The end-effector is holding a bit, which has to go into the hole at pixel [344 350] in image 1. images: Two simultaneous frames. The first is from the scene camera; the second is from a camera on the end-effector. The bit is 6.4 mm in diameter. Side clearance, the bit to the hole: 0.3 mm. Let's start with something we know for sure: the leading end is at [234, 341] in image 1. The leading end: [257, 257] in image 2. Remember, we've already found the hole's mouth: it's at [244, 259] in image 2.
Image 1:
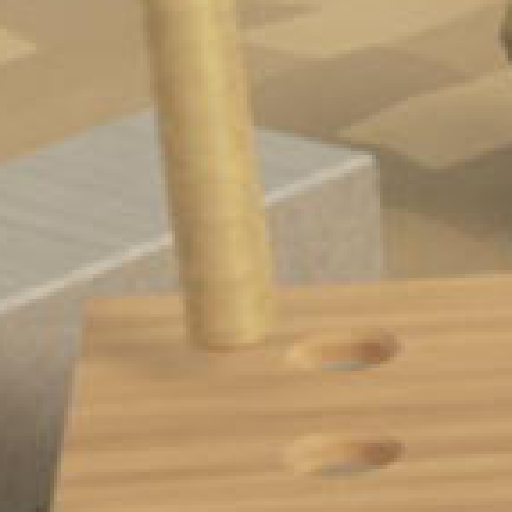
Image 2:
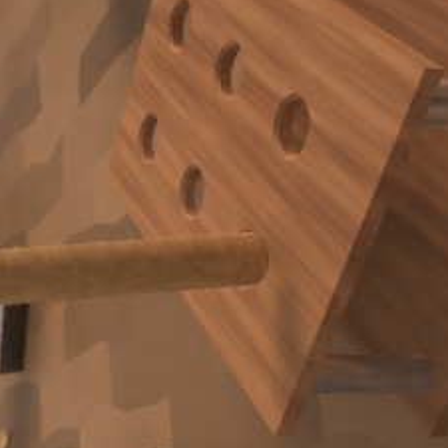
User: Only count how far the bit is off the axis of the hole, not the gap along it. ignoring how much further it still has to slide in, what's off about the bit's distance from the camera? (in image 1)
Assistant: it's too close
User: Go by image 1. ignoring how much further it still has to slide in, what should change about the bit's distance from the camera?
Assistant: make it farther
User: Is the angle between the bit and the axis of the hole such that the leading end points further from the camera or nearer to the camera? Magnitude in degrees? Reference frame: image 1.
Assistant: 5 degrees nearer
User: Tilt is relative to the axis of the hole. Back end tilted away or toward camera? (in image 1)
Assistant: away
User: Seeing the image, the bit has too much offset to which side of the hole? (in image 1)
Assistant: The left
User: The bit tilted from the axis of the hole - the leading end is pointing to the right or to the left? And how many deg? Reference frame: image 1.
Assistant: 3 degrees right
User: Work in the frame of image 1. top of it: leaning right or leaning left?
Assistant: left
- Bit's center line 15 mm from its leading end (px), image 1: [204, 134]
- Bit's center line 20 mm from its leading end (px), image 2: [102, 269]
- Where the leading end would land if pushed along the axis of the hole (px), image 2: [280, 258]
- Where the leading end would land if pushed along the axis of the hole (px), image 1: [237, 382]
